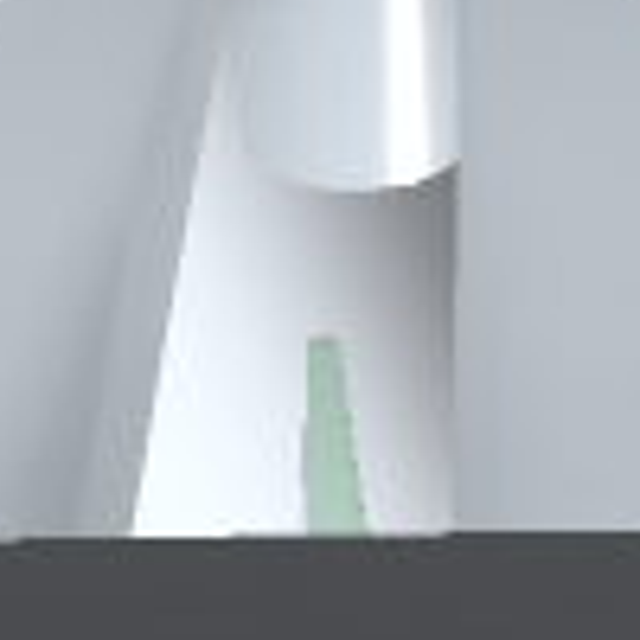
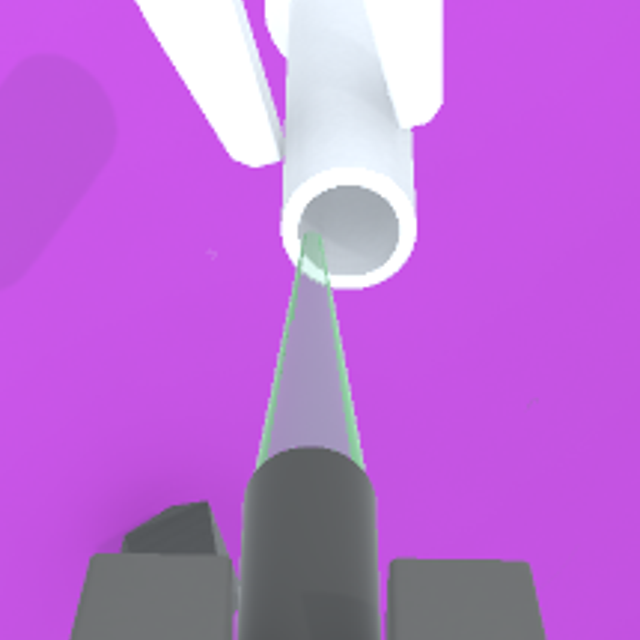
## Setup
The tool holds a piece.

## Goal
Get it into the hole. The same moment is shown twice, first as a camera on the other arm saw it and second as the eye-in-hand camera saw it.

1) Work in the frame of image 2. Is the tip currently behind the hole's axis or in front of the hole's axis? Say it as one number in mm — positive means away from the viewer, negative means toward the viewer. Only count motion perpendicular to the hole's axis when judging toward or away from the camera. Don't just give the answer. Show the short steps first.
Image 2: tip at (312, 240), hole at (348, 231)
Image 1: tip at (323, 342), hole at (357, 141)
Let g be the gap along the axis, d the offset away from image 2's camera, and s the offset to the right in image 2
s ≈ -3.4 mm
In image 2 it looks 0.7 mm out along the axis: 0.48 g + 0.88 d + 0.01 s = 0.7
In image 1 it looks 11.0 mm out along the axis: 0.89 g - 0.44 d - 0.1 s = 11.0
Solving: g = 9.8 mm, d = -4.5 mm
=> -4.5

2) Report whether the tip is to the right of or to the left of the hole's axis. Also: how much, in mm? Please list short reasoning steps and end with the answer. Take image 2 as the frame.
Tip at (312, 240), hole at (348, 231)
Gap along the axis ≈ 9.7 mm
Pushed straight in, it lands at (313, 189)
Its miss has a component of 36.0 px to the left
Scale that way ≈ 10.57 px/mm
Offset = 36.0 / 10.57 = 3.4 mm
=> 3.4 mm left

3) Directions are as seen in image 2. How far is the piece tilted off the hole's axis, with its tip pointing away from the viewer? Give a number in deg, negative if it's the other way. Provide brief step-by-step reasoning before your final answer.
If it were straight, the piece would be seen about 29° from end-on
It's seen about 24° from end-on
Its rear end leans 29 - 24 = 5° toward the viewer, so its tip points away from the viewer
=> 5
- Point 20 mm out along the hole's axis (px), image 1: (368, 448)
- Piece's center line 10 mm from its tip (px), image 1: (333, 503)
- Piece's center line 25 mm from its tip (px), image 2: (311, 366)
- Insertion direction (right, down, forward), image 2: [-0.01, -0.65, 0.76]
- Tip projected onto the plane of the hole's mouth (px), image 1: (317, 185)
